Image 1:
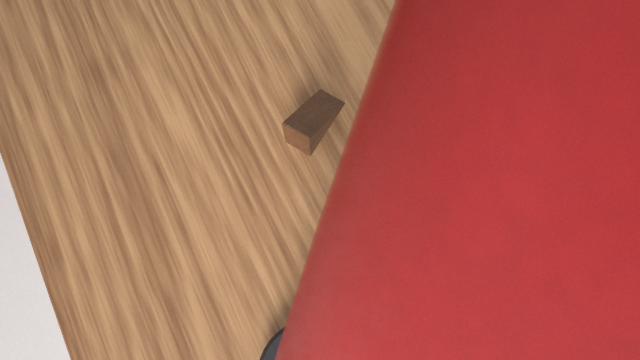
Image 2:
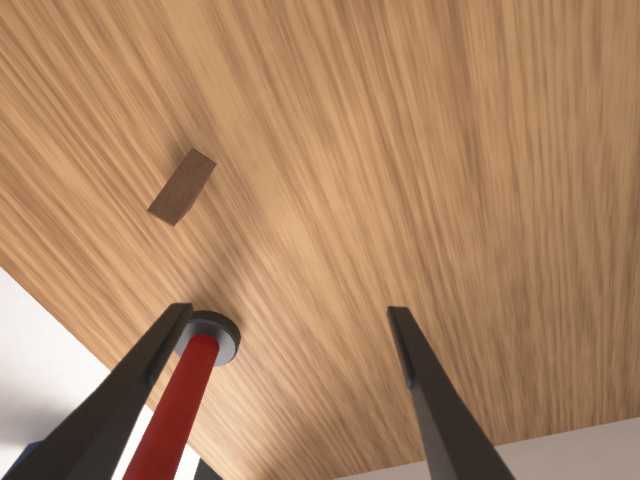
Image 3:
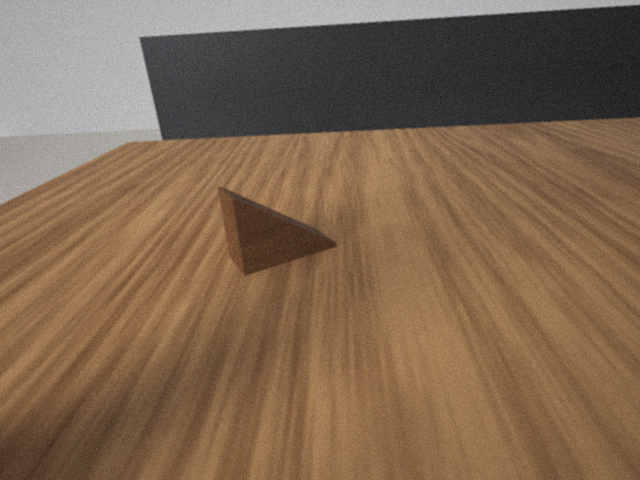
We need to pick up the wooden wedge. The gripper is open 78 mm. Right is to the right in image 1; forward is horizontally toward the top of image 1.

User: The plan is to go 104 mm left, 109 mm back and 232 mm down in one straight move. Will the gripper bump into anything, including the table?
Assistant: Yes.
